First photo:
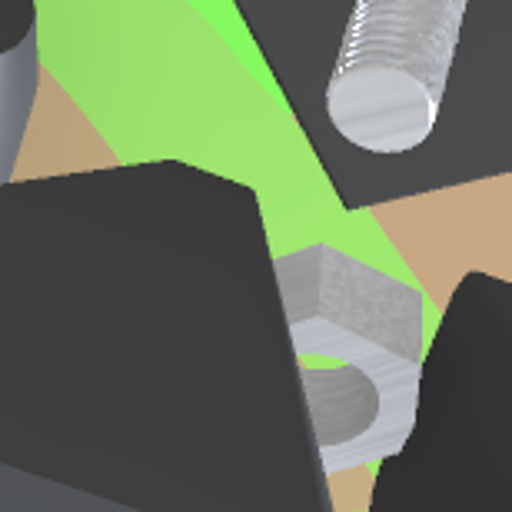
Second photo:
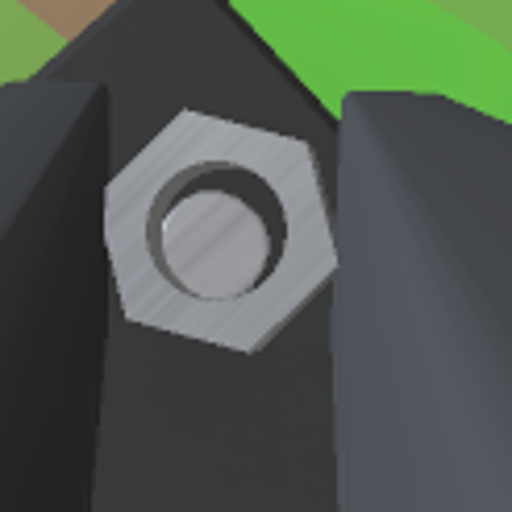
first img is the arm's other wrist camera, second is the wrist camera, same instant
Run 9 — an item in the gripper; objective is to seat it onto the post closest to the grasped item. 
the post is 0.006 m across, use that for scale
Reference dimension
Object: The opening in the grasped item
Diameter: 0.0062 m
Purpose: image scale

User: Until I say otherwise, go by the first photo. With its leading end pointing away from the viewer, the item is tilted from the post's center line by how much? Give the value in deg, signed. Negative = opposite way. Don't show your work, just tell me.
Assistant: -1

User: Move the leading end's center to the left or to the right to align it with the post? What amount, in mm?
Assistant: 0.0 mm

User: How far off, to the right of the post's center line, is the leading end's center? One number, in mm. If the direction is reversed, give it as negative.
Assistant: 0.0

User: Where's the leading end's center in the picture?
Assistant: [317, 323]

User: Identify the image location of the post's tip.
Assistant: [380, 110]

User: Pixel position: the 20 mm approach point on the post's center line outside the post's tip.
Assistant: [305, 362]

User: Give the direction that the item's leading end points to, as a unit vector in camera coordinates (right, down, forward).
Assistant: [0.00, -0.71, 0.70]

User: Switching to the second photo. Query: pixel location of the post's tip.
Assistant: [212, 247]

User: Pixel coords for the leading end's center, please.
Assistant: [228, 235]

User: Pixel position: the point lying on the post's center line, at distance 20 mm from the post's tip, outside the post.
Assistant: [231, 233]

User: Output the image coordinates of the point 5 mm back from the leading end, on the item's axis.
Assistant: [216, 230]

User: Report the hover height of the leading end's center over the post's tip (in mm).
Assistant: 17.2

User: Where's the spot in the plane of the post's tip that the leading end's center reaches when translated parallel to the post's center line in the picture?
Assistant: [212, 246]

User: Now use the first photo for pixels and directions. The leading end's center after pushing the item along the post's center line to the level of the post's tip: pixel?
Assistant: [379, 110]
